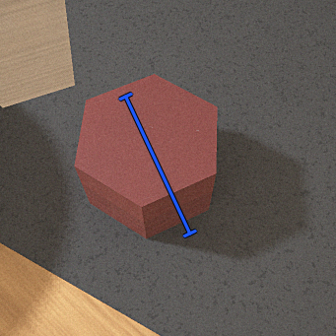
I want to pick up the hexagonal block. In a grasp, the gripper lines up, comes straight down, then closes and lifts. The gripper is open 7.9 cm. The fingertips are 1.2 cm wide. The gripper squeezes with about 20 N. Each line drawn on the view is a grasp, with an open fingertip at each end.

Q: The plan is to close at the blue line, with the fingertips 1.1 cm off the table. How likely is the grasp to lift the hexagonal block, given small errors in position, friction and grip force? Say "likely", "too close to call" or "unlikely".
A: likely
